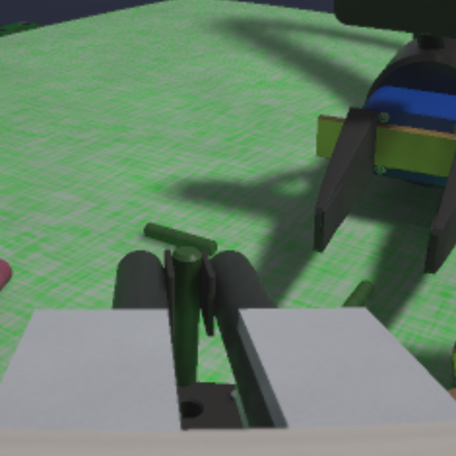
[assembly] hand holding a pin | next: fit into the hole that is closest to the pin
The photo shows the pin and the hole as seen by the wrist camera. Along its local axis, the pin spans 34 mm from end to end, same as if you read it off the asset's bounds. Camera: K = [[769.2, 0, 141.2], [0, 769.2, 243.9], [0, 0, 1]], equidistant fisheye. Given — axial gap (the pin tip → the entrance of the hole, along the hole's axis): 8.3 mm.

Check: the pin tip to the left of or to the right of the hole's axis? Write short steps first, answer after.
Tip at (182, 380), hole at (187, 408)
Gap along the axis ≈ 8.3 mm
Pushed straight in, it lands at (181, 408)
Its miss has a component of 5.8 px to the left
Scale that way ≈ 4.2 px/mm
Offset = 5.8 / 4.2 = 1.4 mm
Answer: Left
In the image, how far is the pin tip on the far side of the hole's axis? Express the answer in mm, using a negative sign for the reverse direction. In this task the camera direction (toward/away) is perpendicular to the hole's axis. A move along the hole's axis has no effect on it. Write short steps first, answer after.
Tip at (182, 380), hole at (187, 408)
Gap along the axis ≈ 8.3 mm
Pushed straight in, it lands at (181, 408)
Its miss has a component of 0.8 px nearer to the camera
Scale that way ≈ 2.59 px/mm
Offset = 0.8 / 2.59 = 0.3 mm
Answer: -0.3
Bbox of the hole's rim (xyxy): [173, 399, 201, 417]
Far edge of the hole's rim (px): (187, 399)
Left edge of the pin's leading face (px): (172, 380)
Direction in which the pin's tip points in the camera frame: [0.00, 0.90, 0.44]
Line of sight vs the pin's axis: 54°
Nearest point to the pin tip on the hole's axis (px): (188, 380)
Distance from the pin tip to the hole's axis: 1.4 mm
